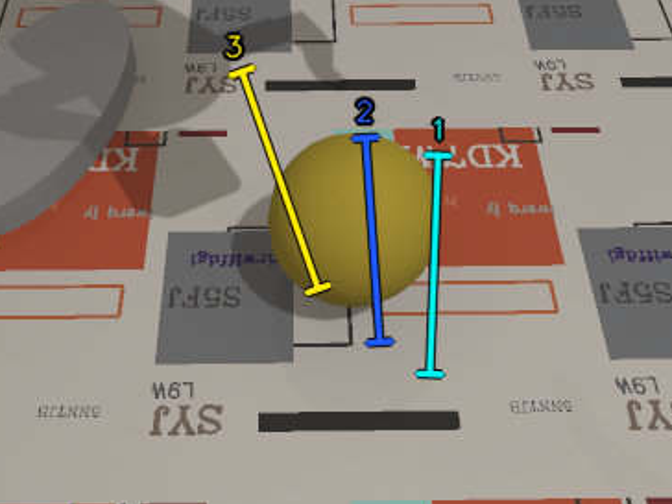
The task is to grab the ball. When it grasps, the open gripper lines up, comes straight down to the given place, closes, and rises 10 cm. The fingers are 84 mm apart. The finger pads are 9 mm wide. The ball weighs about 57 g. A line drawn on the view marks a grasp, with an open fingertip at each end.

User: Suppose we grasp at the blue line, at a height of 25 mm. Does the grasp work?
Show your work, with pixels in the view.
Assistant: Open fingertips: [365, 138] and [379, 342]
Way in: clear.
The fingers overlap it by 31 mm from their tips.
Width at the pads: 56 mm
Once gripped, the pads press on it about 10° from head-on.
Weight: about 57 g
Center of mass: [353, 221], 7 mm horizontally from the middle of where it's gripped
The pads can hold that.
Answer: Yes.
